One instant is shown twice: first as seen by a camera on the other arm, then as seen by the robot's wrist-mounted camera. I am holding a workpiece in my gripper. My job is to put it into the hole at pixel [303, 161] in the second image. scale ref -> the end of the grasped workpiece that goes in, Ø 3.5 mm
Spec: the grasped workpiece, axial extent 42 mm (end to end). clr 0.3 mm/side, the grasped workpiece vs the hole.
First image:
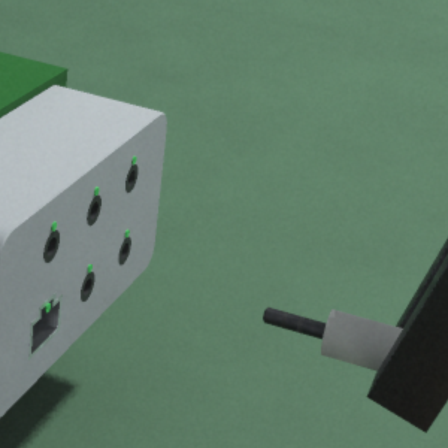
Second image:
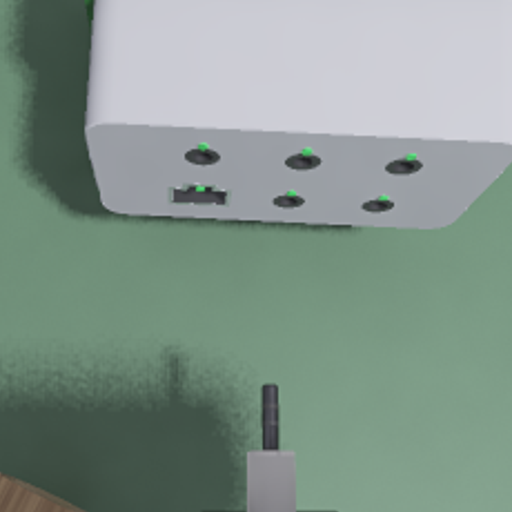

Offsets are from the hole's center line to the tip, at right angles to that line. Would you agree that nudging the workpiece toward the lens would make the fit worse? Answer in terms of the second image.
No
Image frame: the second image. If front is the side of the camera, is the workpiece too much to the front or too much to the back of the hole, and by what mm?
Too much to the back, 10.0 mm.
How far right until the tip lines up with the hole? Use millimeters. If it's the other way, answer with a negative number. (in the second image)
5.2
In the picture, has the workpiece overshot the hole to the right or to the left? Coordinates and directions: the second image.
It has overshot to the left.
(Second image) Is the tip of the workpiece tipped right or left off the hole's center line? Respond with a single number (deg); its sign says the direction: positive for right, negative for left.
-3
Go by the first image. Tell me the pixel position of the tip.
[264, 314]
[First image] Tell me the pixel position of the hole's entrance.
[94, 210]
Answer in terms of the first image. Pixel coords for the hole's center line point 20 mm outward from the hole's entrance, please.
[174, 233]
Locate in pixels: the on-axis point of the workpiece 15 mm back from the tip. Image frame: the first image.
[331, 333]
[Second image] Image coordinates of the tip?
[270, 384]
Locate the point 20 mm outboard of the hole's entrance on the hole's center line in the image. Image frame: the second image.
[300, 257]
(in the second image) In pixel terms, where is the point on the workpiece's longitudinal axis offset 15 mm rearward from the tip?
[271, 456]
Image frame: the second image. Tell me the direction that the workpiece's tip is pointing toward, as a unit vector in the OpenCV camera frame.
[0.00, -0.99, 0.14]
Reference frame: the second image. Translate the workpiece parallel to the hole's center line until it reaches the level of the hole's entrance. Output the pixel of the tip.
[277, 183]
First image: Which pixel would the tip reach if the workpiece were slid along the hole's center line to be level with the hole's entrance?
[83, 258]
